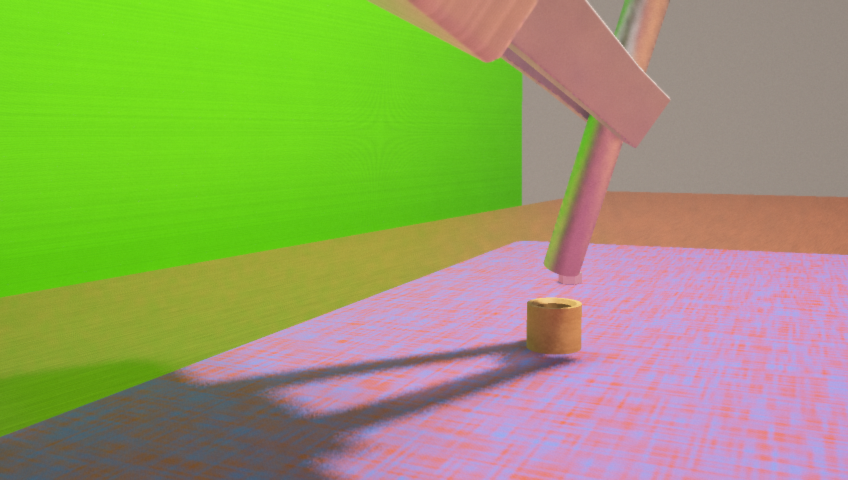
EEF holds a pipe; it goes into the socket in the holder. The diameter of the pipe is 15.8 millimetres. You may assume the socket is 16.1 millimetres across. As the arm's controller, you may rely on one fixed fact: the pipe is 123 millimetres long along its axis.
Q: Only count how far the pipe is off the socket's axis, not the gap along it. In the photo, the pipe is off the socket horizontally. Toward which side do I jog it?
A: The left side
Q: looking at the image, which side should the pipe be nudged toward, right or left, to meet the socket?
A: left
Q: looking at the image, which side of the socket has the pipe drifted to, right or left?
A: right
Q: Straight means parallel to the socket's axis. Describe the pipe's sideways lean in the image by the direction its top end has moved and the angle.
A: Right, 16°
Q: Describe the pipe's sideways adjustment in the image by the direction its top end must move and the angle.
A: Left, 16°
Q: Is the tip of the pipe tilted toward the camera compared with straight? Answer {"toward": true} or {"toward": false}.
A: {"toward": false}
